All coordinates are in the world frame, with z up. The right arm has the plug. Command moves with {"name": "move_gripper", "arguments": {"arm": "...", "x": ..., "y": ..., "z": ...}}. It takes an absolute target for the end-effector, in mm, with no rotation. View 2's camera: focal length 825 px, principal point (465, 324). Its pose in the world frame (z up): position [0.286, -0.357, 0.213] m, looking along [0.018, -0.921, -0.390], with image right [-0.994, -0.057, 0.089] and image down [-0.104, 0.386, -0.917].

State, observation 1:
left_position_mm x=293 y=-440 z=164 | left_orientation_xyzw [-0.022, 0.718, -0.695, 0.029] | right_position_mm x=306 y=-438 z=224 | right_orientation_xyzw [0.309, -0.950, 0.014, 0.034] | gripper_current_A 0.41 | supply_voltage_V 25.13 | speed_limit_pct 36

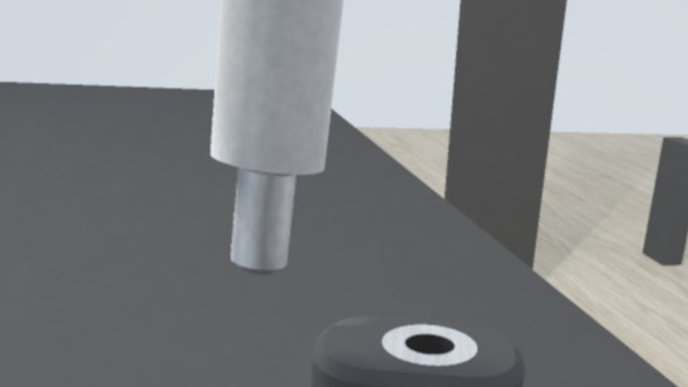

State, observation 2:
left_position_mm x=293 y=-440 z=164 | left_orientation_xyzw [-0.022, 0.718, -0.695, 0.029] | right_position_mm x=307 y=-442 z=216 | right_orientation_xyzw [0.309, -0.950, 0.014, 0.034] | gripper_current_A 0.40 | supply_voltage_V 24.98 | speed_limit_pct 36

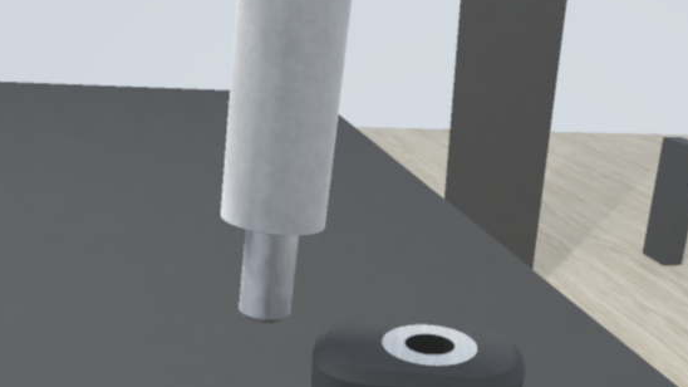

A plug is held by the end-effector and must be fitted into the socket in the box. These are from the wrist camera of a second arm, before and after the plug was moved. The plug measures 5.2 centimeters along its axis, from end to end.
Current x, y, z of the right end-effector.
x=307 y=-442 z=216

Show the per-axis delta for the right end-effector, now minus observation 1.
x=1 y=-4 z=-8
